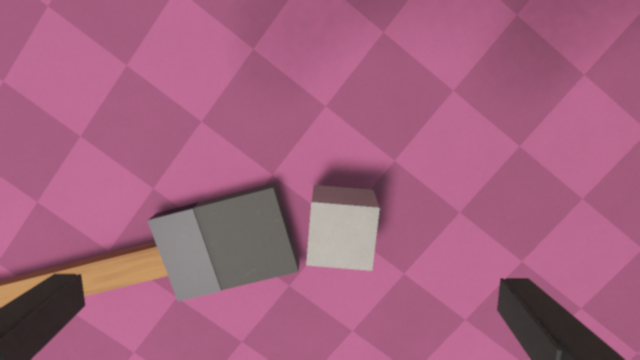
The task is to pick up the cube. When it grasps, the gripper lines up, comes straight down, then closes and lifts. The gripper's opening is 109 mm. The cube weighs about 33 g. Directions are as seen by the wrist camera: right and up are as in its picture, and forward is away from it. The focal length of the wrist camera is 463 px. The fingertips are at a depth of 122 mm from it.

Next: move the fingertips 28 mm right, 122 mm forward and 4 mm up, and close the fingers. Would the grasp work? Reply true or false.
true

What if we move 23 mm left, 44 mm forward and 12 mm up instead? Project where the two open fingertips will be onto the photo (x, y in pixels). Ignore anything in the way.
[81, 228] and [385, 230]
